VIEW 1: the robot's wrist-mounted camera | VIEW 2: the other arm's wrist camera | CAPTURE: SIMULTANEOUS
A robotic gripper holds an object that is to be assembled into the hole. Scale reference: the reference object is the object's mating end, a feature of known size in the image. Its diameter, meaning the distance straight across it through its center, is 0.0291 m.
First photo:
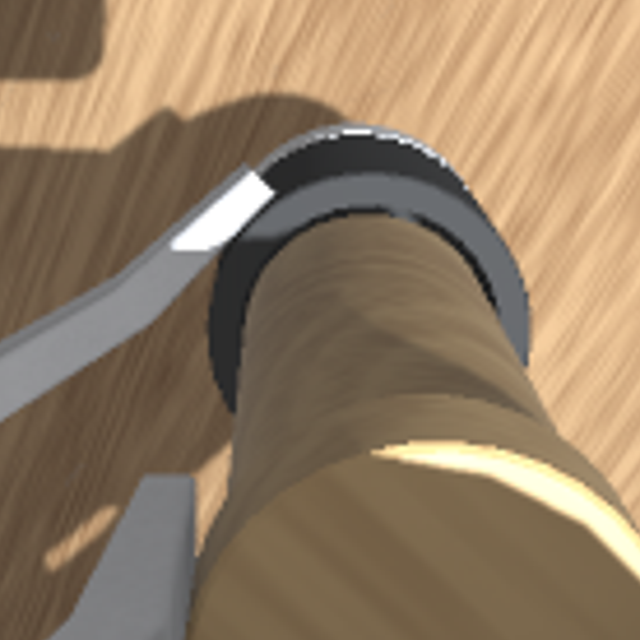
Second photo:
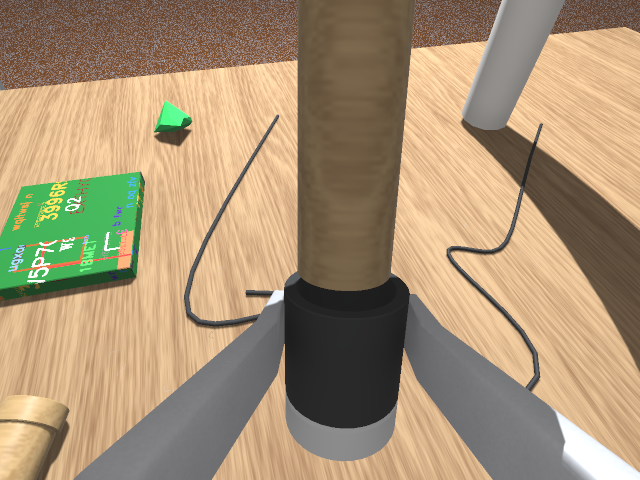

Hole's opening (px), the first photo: (369, 333)
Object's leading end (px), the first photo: (367, 336)
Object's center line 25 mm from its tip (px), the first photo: (378, 392)
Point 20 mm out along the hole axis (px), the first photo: (378, 376)
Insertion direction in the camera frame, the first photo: [-0.01, -0.17, 0.98]
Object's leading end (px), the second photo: (343, 269)
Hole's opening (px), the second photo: (346, 285)
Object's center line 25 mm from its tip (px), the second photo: (347, 191)
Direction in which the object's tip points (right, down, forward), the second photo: [-0.02, 0.94, 0.34]
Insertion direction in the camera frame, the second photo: [-0.02, 0.94, 0.34]
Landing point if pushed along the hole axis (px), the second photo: (342, 285)
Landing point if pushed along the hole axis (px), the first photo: (365, 325)

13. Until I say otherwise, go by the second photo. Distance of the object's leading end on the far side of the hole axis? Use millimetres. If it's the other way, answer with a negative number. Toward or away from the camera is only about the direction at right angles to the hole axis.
0

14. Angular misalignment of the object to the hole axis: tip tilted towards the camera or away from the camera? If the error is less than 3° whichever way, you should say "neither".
neither

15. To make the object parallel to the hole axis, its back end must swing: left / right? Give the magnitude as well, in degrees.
0°

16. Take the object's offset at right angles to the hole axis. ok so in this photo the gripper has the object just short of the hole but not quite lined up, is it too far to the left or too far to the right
too far to the left
